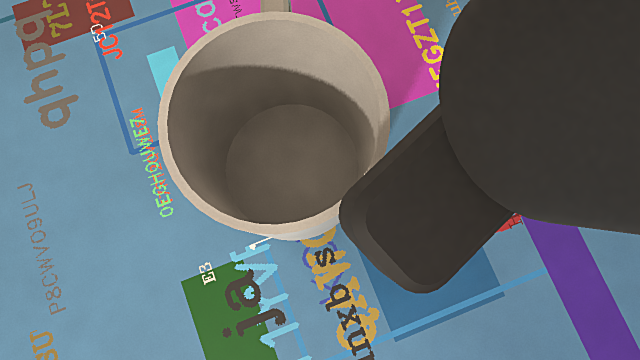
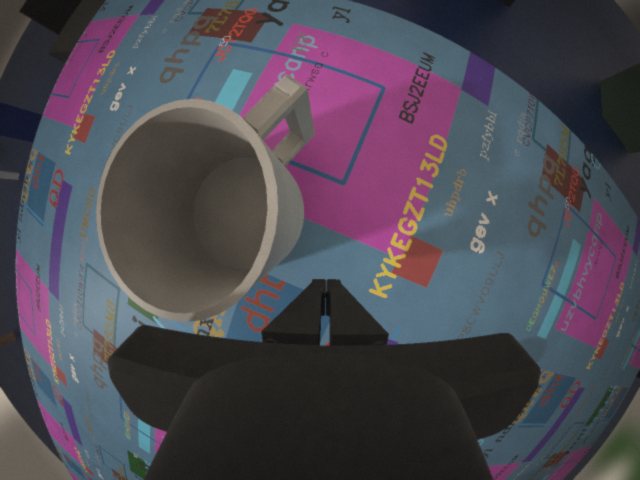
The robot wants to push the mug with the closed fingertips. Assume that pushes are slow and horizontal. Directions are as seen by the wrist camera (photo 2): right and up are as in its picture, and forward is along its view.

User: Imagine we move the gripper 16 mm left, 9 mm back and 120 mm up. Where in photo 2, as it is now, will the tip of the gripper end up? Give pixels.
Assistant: (297, 82)

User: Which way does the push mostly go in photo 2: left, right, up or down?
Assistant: up

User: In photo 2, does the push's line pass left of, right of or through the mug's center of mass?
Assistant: Right of it

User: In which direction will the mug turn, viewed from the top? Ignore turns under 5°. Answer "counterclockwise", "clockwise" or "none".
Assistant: counterclockwise

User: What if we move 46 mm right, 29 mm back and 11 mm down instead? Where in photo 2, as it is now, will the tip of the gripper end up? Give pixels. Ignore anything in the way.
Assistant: (424, 321)

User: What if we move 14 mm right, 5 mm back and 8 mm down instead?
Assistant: (352, 306)

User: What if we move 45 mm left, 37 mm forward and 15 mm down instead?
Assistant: (261, 300)

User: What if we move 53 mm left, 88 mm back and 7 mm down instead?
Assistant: (138, 367)
